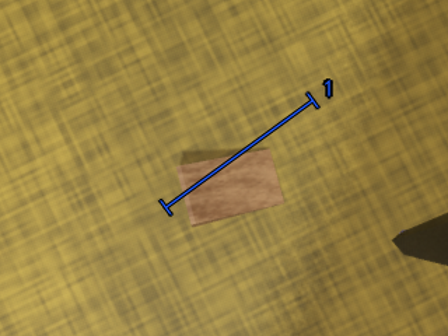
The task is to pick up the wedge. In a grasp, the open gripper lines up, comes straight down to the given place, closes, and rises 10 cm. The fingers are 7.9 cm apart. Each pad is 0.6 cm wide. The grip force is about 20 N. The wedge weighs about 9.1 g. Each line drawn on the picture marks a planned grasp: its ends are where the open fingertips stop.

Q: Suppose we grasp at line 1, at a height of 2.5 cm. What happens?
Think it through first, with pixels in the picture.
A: Open fingertips: (165, 207) and (312, 100)
Way in: clear.
Between the pads: nothing. They close 0.3 cm short of it.
Answer: The fingers miss it, and close on air.
